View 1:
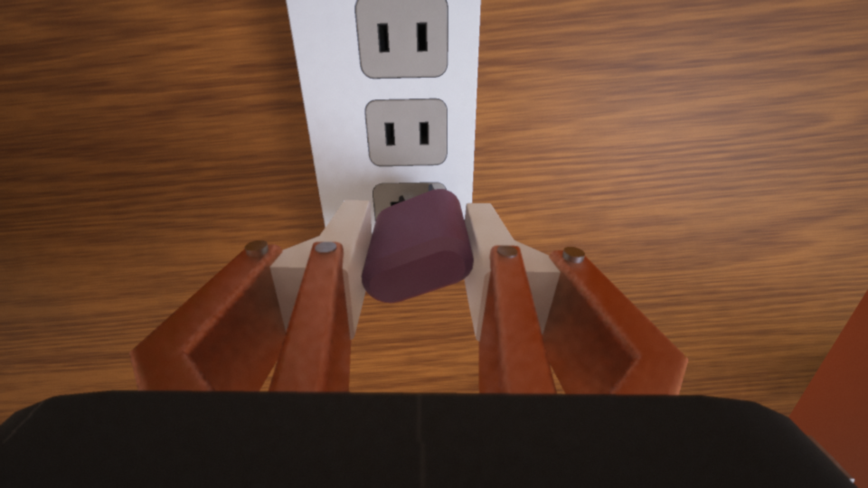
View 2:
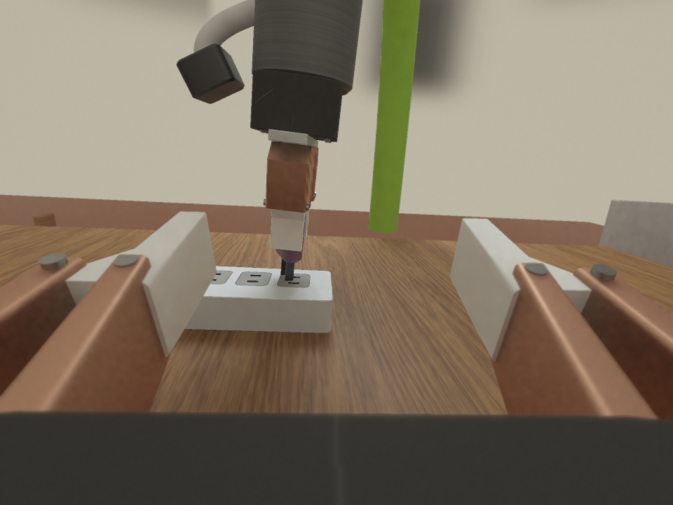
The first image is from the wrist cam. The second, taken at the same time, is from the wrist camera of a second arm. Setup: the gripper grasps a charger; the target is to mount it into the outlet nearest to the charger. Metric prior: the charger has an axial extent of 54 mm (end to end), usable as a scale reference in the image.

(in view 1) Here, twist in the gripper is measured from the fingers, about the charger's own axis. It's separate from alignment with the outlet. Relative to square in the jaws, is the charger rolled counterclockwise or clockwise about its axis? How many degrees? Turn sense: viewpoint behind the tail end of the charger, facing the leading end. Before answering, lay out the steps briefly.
Across its leading end, its midline runs from x=402, y=202 to x=434, y=190
Square in the fingers, that would run from x=400, y=196 to x=436, y=196
So it's rolled about 24° counterclockwise
Answer: 24° counterclockwise
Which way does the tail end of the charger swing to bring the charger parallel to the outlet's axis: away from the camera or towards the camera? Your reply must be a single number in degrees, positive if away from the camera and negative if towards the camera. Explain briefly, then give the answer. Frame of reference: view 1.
If it were straight, the charger would be seen about 20° from end-on
It's seen about 23° from end-on
Its tail end leans 23 - 20 = 3° away from the camera, so its leading end points towards the camera
Answer: -3
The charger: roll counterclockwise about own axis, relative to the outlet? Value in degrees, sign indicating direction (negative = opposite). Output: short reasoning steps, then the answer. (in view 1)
Across its leading end, its midline runs from x=402, y=202 to x=434, y=190
Matched to the outlet, that would run from x=400, y=196 to x=436, y=196
So it's rolled about 21° counterclockwise
Answer: 21
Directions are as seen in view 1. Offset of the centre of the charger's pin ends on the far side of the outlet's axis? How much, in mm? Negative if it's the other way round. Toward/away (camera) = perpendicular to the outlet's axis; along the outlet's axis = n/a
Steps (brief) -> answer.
View 1: leading end at x=418, y=196, outlet at x=410, y=210
View 2: leading end at x=286, y=277, outlet at x=294, y=280
Let g be the gap along the axis, d the offset away from view 1's camera, and s the offset to the right in view 1
s ≈ 2.8 mm
In view 1 it looks -6.1 mm out along the axis: 0.38 g + 0.92 d - 0.02 s = -6.1
In view 2 it looks 1.8 mm out along the axis: 0.93 g - 0.06 d + 0.35 s = 1.8
Solving: g = 0.4 mm, d = -6.8 mm
Answer: -6.8
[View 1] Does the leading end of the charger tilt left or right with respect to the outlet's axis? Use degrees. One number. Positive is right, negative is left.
0
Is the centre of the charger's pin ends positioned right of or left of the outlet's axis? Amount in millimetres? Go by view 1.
2.8 mm right
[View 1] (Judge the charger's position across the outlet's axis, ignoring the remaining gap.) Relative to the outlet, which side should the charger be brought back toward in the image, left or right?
Left
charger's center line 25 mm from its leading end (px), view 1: x=417, y=225
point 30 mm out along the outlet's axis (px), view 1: x=407, y=245
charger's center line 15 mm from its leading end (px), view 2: x=288, y=259
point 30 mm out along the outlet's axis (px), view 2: x=295, y=242
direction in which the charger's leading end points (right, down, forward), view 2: [-0.12, 0.96, 0.27]
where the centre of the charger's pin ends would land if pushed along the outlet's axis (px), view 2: x=286, y=278
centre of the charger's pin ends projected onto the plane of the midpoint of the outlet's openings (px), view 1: x=418, y=196
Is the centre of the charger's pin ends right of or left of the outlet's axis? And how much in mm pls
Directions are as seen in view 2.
6.1 mm left
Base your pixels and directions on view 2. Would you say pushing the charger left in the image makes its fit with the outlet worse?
Yes
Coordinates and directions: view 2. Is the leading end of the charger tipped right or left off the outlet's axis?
left
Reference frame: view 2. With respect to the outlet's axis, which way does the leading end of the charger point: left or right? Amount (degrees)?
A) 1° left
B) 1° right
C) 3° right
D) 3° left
D
